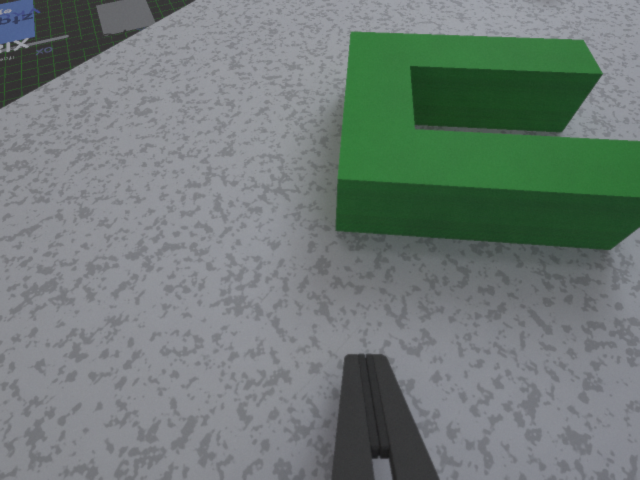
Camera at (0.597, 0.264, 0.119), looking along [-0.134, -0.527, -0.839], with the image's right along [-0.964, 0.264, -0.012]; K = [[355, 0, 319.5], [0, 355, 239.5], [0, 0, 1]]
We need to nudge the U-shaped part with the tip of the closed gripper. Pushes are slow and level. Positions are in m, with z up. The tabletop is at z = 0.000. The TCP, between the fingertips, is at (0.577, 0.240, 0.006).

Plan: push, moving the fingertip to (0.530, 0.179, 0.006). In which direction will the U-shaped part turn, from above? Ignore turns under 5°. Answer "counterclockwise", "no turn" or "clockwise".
no turn
